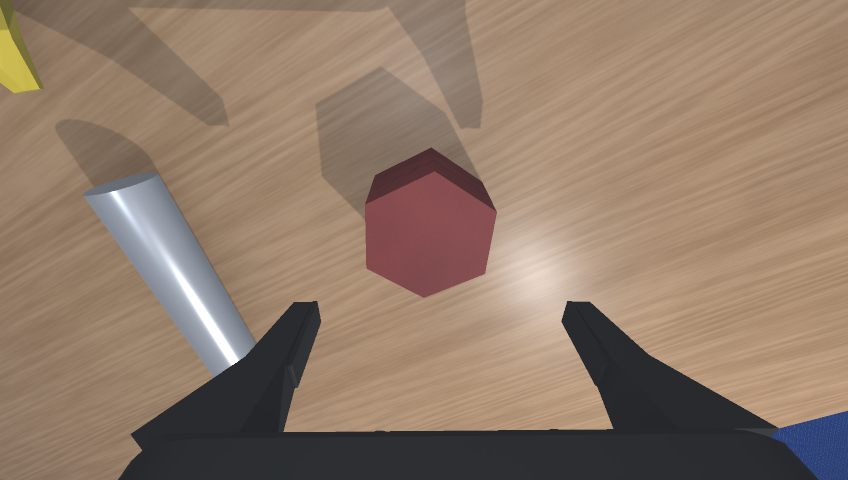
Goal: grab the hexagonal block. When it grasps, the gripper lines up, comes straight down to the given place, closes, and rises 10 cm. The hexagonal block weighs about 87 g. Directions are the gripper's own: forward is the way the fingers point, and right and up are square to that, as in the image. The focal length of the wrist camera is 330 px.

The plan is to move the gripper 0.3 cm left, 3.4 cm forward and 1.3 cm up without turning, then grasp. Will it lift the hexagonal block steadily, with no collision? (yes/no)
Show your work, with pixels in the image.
Open fingertips: [328, 235] and [535, 236]
Their height above the table: 3.2 cm
Way in: clear.
The fingers overlap it by 0.5 cm from their tips.
Width at the pads: 5.5 cm
Once gripped, the pads press on it head-on.
Weight: about 87 g
Center of mass: [427, 222], 0.1 cm horizontally from the middle of where it's gripped
The pads can hold that.
Answer: yes

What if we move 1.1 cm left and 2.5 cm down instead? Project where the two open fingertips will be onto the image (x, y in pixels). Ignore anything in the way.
[300, 357] and [523, 356]

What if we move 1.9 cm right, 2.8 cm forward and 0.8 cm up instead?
[376, 254] and [585, 254]

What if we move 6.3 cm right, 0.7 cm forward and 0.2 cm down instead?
[483, 303] and [709, 303]
